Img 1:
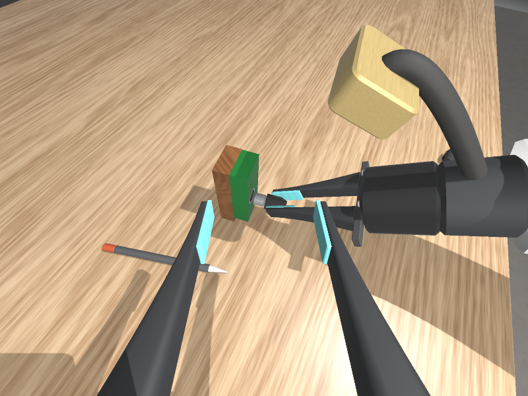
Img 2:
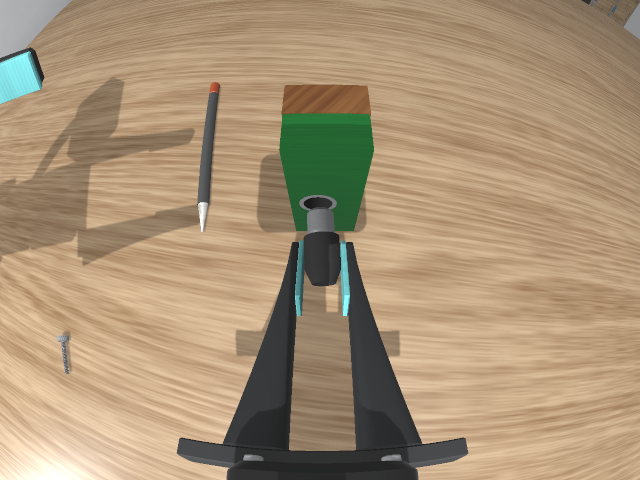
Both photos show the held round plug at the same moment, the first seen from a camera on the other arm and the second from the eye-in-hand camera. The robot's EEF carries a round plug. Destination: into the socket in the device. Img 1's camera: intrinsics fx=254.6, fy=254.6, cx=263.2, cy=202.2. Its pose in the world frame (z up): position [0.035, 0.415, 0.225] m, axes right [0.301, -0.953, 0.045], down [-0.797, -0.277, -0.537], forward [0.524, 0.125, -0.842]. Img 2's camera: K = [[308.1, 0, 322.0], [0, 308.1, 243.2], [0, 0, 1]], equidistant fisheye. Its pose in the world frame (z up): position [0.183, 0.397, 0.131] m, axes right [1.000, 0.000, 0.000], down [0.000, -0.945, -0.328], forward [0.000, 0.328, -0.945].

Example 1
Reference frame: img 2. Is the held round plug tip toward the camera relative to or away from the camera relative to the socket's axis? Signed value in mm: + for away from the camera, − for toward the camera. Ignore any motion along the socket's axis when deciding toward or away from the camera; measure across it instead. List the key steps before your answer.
Img 2: tip at [320, 210], socket at [318, 203]
Img 1: tip at [253, 198], socket at [252, 195]
Let g be the gap along the axis, d the offset away from img 2's camera, and s the offset to the right in img 2
s ≈ 1.0 mm
In img 2 it looks 3.4 mm out along the axis: 0.89 g + 0.45 d = 3.4
In img 1 it looks 2.0 mm across the axis (down is positive): 0.55 d - 0.83 s = 2.0
Solving: g = 1.2 mm, d = 5.1 mm
So: 5.1
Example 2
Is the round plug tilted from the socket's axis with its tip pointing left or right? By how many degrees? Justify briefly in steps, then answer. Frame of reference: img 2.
Tip at [320, 210]
30 mm back along its center line: [323, 270]
If it were straight, that would be at [319, 270]
The difference has a component of 3.4 px right
At about 2.18 px/mm, that's 3.4 / 2.18 = 1.6 mm
Its tail end leans asin(1.6 / 30) = 3° that way, so its tip points left
So: left, 3°
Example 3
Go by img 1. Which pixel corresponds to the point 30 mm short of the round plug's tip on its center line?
[280, 204]
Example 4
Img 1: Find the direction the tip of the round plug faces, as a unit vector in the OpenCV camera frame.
[-0.97, -0.24, 0.08]
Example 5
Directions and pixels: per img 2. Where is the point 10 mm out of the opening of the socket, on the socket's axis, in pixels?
[317, 223]
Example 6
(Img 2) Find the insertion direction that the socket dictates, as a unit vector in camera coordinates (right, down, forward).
[0.00, -0.94, 0.33]
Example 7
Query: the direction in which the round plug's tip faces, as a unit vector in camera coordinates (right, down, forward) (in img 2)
[-0.05, -0.95, 0.31]
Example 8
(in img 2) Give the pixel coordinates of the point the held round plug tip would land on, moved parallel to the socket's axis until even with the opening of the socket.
[320, 208]
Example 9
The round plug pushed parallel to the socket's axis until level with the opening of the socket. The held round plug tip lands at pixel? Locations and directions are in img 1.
[252, 197]
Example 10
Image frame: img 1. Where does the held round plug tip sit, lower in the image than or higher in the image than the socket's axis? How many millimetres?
lower, 2.0 mm
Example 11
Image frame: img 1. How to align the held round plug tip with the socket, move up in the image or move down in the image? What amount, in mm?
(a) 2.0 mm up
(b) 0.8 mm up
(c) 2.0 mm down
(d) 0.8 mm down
a
